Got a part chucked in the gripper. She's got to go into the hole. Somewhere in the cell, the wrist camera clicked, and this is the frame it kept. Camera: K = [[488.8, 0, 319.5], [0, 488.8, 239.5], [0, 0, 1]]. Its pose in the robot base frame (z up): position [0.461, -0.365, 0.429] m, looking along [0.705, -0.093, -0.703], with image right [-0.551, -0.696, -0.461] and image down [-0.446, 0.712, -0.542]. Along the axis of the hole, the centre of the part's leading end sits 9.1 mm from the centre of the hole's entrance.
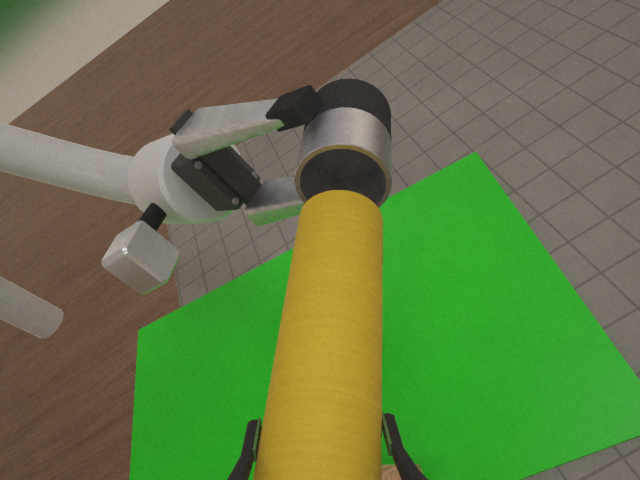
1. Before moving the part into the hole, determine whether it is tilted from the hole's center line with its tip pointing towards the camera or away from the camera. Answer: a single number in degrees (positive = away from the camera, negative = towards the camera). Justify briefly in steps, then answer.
If it were straight, the part would be seen about 44° from end-on
It's seen about 44° from end-on
Its tail end leans 44 - 44 = 0°
=> 0
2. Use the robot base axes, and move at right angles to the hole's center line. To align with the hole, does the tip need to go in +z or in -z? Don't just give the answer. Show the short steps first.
Move right ≈ -0.7 mm, along [-0.62, -0.62, -0.48]
Move away from the camera ≈ -13.7 mm, along [0.22, 0.45, -0.87]
z: -0.7 × -0.48 + -13.7 × -0.87 = 12.3 mm
=> +z
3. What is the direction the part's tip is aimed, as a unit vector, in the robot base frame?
[0.76, -0.64, -0.13]
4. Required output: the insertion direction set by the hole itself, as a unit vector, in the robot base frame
[0.76, -0.64, -0.14]
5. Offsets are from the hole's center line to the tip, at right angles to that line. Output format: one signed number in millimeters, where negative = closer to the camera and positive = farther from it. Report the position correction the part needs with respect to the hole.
-13.7
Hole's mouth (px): [342, 184]
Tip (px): [340, 221]
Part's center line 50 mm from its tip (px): [332, 316]
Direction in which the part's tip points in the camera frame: [0.09, -0.72, 0.69]
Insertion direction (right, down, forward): [0.09, -0.72, 0.69]
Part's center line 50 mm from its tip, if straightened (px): [332, 315]
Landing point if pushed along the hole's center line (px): [342, 207]
